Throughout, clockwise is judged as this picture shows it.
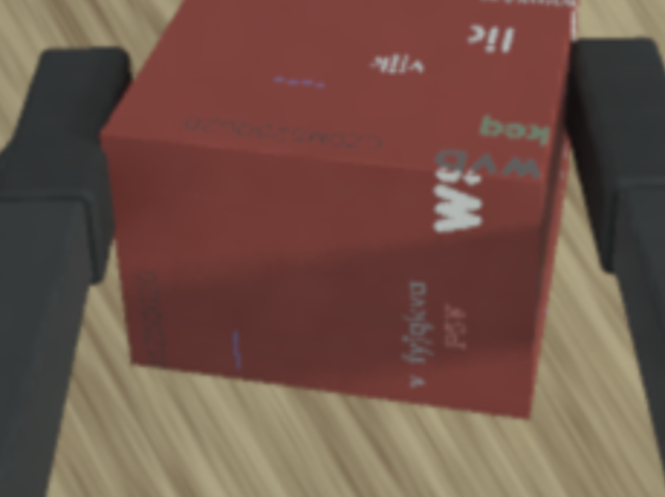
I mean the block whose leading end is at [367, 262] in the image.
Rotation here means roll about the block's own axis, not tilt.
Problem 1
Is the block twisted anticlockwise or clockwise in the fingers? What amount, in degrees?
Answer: clockwise, 12.9 deg
